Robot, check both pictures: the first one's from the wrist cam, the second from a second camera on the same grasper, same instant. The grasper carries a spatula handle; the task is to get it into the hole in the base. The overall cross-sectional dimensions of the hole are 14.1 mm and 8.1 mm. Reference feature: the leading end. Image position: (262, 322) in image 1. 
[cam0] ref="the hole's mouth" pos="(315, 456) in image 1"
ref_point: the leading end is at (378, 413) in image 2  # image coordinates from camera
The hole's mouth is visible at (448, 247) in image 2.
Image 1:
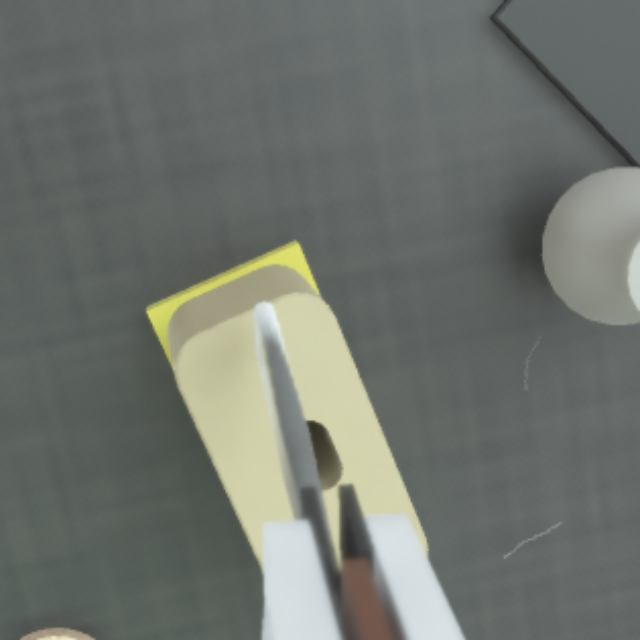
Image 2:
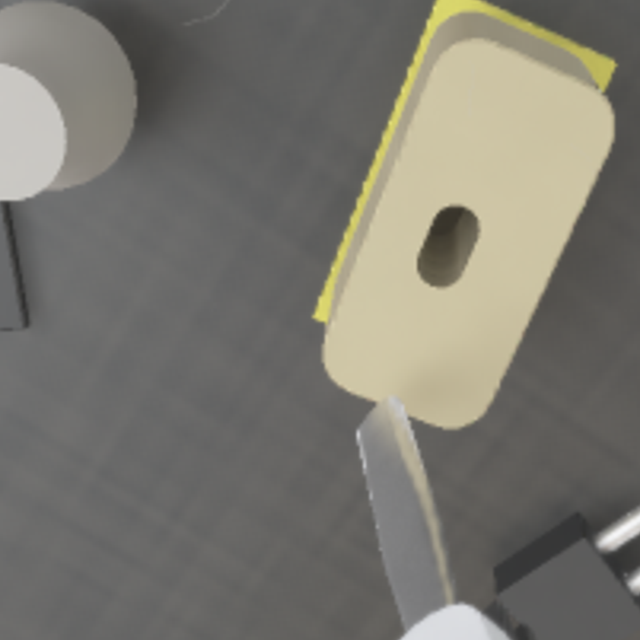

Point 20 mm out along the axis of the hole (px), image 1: (330, 487)
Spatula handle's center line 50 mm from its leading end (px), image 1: (289, 428)
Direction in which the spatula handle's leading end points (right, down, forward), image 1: [-0.08, -0.44, 0.89]
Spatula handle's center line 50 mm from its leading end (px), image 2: (406, 518)
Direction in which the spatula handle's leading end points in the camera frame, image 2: [-0.08, -0.44, 0.89]
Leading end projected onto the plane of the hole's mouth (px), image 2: (379, 397)
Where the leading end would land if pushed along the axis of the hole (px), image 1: (258, 314)
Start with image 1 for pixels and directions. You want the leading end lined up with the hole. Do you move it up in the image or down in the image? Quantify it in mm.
Down, 26.5 mm
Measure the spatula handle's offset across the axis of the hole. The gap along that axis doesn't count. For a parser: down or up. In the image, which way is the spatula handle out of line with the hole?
up
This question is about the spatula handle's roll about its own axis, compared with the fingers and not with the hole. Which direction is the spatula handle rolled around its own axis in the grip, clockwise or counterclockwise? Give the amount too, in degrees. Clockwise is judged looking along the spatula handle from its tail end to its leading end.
0 degrees
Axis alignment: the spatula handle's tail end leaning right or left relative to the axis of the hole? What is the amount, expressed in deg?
Left, 1 degree
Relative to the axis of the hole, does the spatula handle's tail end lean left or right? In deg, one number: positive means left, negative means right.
1
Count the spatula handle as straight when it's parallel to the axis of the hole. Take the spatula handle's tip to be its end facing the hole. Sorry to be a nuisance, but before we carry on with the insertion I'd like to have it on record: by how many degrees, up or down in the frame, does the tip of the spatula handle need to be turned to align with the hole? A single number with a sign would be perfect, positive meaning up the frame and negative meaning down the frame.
-7°
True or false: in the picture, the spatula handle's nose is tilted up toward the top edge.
True
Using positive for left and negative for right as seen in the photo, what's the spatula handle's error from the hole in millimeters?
+10.5 mm
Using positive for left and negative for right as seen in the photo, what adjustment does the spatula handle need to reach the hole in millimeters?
-10.5 mm
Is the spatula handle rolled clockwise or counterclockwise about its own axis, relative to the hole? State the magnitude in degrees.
Clockwise, 20 degrees
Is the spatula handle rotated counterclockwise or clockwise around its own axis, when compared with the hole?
Clockwise
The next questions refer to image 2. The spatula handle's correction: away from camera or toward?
Toward the camera.
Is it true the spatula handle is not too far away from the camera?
No
